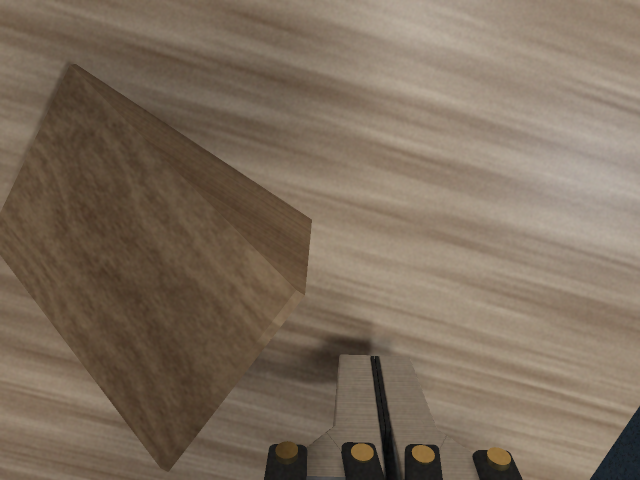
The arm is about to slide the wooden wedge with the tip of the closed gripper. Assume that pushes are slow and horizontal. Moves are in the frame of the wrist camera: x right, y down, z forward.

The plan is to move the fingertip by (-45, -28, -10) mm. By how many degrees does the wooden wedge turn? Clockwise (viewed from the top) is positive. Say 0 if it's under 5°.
0
